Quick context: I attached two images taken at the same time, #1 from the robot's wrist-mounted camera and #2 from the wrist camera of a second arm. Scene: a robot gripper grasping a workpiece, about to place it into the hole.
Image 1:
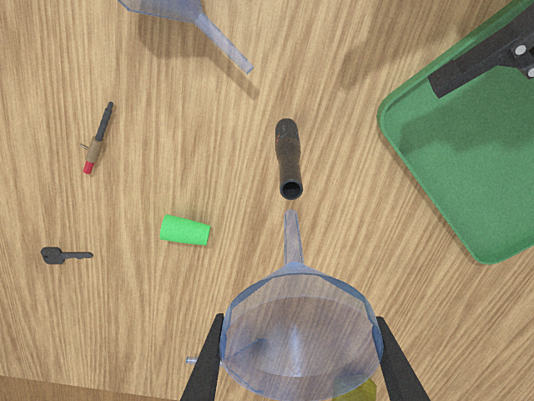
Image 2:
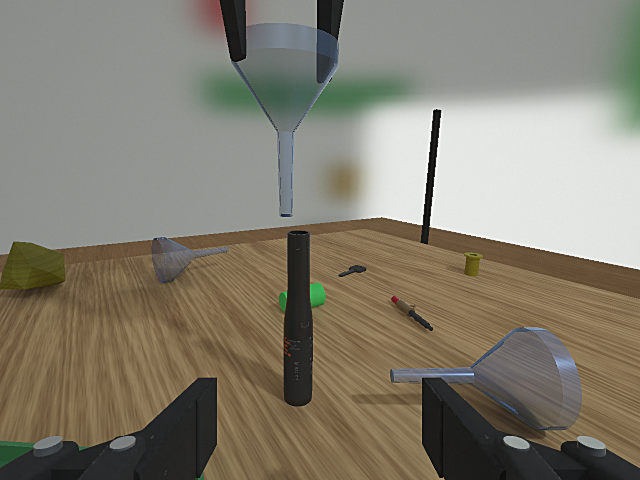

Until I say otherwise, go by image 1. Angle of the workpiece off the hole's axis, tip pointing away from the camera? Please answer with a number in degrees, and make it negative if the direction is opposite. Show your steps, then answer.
If it were straight, the workpiece would be seen about 32° from end-on
It's seen about 32° from end-on
Its tail end leans 32 - 32 = 0°
=> 0
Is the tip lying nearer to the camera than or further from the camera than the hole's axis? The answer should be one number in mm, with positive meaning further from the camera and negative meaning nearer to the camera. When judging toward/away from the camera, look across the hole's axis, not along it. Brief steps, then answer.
Image 1: tip at [290, 214], hole at [291, 190]
Image 2: tip at [286, 215], hole at [298, 232]
Let g be the gap along the axis, d the offset away from image 1's camera, and s the offset to the right in image 1
s ≈ -1.4 mm
In image 1 it looks 13.9 mm out along the axis: 0.47 g + 0.88 d + 0.01 s = 13.9
In image 2 it looks 9.7 mm out along the axis: 0.98 g + 0.14 d - 0.15 s = 9.7
Solving: g = 8.0 mm, d = 11.5 mm
=> +11.5
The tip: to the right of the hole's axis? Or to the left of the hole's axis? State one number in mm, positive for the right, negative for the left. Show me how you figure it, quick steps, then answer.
Tip at [290, 214], hole at [291, 190]
Gap along the axis ≈ 8.0 mm
Pushed straight in, it lands at [290, 207]
Its miss has a component of 2.5 px to the left
Scale that way ≈ 1.73 px/mm
Offset = 2.5 / 1.73 = 1.4 mm
=> -1.4
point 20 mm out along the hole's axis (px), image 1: [292, 208]
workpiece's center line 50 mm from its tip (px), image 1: [294, 274]
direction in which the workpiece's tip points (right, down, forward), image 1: [0.02, -0.50, 0.87]
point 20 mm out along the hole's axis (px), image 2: [299, 197]
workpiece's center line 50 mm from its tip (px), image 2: [285, 126]
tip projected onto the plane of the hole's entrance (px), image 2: [286, 229]
